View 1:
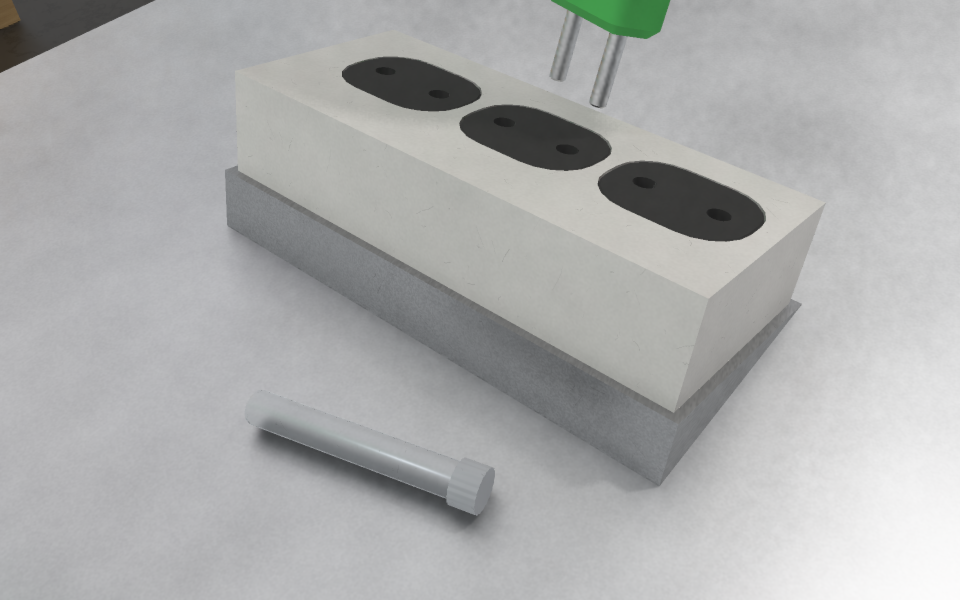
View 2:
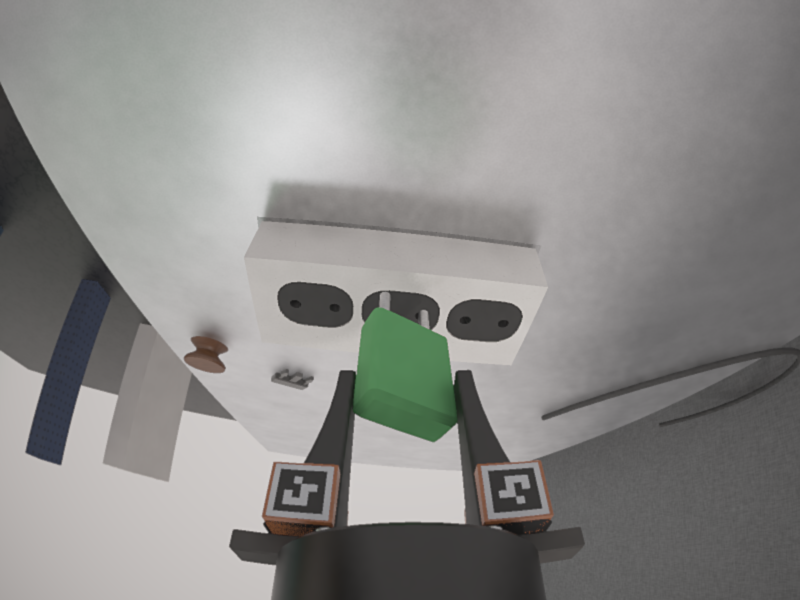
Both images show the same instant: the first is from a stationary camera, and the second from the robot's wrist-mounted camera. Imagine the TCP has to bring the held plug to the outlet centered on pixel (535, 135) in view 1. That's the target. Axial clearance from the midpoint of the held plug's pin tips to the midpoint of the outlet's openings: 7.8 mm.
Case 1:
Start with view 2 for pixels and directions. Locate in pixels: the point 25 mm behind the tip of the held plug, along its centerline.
[405, 343]
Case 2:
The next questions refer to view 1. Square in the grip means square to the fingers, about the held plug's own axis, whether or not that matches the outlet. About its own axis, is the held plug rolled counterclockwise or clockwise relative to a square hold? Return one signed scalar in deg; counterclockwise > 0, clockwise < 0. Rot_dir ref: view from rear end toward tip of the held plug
-30.5
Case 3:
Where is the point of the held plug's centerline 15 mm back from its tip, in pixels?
[593, 32]
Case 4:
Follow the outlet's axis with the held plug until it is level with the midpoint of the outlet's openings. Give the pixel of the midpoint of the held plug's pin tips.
[570, 121]
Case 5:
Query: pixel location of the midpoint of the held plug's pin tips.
[576, 92]
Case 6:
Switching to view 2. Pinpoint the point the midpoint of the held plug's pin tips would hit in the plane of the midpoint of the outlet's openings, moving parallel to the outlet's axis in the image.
[405, 291]
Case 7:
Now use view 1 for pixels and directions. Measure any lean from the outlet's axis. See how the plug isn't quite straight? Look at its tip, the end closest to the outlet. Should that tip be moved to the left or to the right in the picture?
Right
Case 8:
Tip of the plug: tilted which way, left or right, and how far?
5.9° to the left
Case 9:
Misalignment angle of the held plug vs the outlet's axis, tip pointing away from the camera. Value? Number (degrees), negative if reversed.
-7.3
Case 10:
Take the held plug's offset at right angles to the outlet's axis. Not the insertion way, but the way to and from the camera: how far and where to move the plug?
12.2 mm closer to the camera
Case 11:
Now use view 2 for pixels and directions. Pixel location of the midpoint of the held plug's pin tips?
[404, 304]
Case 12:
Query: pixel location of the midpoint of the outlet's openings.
[400, 314]
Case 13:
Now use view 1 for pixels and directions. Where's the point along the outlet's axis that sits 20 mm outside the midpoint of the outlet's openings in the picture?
[548, 55]
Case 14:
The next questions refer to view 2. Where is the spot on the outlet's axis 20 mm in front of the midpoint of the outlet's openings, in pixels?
[398, 347]
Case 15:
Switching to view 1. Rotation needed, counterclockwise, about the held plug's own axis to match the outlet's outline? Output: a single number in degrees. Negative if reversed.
24.8
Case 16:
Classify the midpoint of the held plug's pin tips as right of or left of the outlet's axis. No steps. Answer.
Right
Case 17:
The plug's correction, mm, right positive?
-8.1 mm
